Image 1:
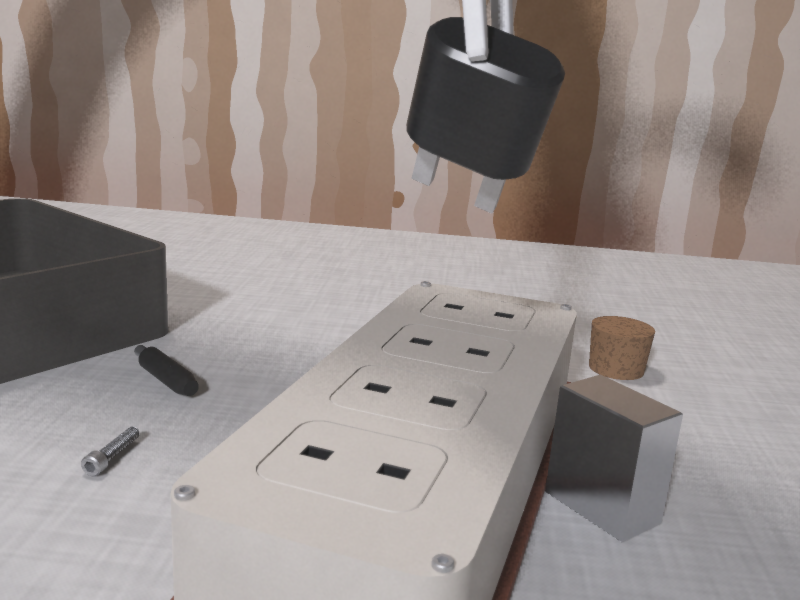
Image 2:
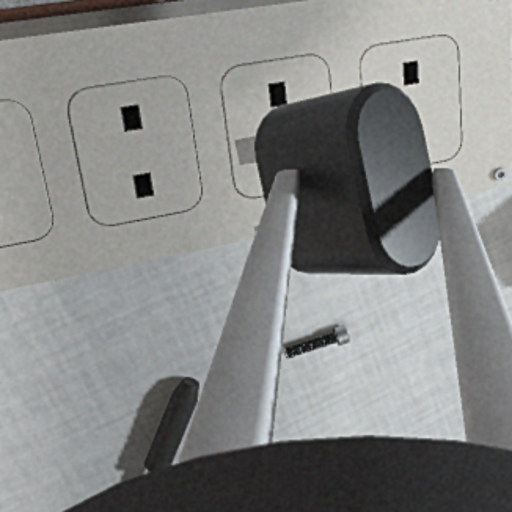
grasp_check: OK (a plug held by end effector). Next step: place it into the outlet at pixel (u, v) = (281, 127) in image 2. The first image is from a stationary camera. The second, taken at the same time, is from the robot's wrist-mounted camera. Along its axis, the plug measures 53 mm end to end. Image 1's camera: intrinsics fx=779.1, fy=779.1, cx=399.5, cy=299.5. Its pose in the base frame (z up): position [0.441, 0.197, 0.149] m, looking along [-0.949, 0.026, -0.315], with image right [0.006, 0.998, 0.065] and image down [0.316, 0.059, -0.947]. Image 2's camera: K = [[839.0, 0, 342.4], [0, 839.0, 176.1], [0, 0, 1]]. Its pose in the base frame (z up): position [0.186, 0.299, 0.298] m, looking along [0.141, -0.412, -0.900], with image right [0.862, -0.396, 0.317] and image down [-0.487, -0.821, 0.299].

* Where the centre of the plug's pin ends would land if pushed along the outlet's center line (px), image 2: (209, 132)
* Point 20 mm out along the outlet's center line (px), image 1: (414, 336)
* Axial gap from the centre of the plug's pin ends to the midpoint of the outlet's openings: 61 mm
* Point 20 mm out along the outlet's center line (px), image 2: (298, 143)
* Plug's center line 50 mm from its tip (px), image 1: (494, 55)

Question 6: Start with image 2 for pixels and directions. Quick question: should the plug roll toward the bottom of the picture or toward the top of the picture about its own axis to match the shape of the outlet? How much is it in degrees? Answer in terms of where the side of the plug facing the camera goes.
Down, 1°
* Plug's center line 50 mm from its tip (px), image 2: (392, 178)
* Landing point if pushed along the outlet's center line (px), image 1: (438, 369)
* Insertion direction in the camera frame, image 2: [-0.32, -0.30, 0.90]

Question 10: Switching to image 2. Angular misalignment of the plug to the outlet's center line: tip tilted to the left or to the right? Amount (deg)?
Left, 24°

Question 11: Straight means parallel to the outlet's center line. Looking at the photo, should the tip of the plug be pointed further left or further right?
It should be pointed further right.

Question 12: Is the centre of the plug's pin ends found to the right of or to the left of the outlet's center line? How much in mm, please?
Left, 23 mm

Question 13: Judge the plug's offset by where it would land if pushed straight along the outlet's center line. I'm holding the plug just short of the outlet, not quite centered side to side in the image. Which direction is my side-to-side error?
Leftward.
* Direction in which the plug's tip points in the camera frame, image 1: [-0.18, 0.65, 0.74]
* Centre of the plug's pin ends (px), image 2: (252, 194)

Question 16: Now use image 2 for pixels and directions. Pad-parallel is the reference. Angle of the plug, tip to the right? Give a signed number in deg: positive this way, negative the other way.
-42
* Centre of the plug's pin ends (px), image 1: (453, 193)

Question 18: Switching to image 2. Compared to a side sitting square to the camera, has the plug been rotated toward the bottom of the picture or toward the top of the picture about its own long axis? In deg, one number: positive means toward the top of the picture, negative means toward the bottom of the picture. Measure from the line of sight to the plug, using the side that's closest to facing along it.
-8
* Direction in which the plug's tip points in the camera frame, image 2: [-0.65, 0.08, 0.75]

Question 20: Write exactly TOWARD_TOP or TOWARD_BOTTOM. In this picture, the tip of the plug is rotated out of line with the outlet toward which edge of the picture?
TOWARD_BOTTOM

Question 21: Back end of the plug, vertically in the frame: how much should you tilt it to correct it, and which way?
18°, down
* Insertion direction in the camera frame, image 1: [-0.06, 0.95, 0.31]
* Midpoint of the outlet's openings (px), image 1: (409, 394)
